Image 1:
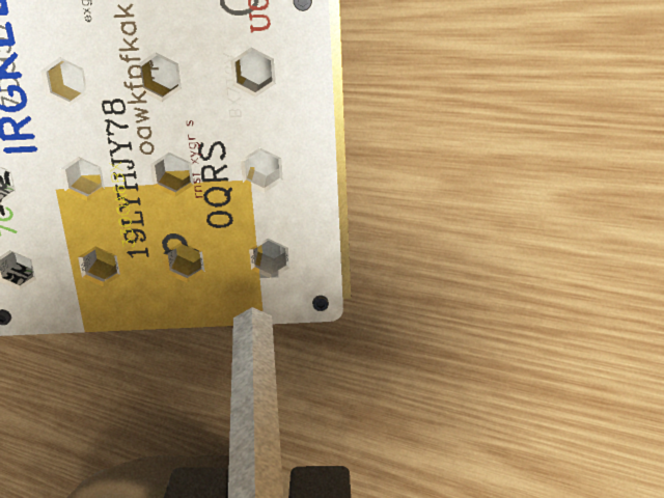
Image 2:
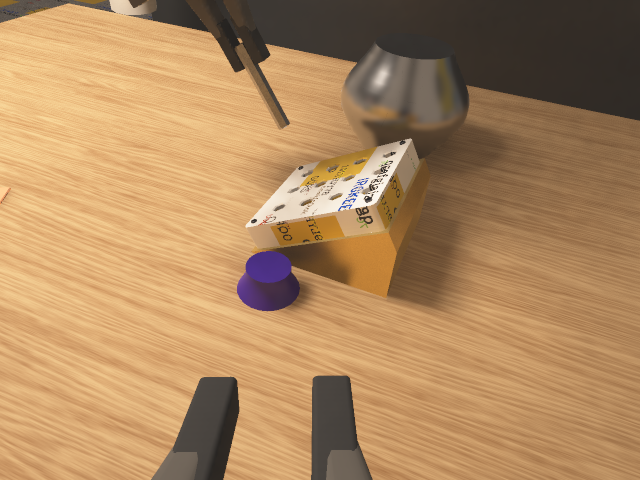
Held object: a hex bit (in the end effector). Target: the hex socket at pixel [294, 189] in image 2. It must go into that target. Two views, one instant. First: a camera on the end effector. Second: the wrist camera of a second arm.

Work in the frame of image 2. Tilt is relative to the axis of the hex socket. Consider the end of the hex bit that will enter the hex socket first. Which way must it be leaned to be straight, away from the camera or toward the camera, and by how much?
Away from the camera, 4.6°
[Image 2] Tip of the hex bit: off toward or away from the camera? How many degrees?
Toward, 4.6°
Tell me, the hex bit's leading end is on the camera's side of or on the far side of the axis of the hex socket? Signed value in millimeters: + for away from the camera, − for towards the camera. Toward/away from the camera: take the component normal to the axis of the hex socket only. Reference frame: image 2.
+16.3
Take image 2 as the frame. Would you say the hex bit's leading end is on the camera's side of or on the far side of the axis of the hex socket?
far side
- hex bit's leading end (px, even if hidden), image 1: (253, 325)
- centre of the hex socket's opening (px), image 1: (261, 170)
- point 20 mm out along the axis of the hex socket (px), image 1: (254, 199)
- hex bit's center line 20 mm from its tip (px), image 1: (254, 384)
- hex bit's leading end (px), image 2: (284, 126)
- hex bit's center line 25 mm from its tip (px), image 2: (265, 91)
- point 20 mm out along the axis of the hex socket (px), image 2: (281, 162)
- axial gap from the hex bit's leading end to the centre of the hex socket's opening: 36.3 mm
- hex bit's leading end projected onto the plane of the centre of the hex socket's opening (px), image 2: (307, 174)
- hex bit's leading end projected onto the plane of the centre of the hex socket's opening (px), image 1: (267, 251)
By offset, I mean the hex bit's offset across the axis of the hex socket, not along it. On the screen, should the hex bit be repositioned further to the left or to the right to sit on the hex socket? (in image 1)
It should be repositioned further to the left.
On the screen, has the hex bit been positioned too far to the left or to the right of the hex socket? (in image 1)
It has been positioned too far to the right.
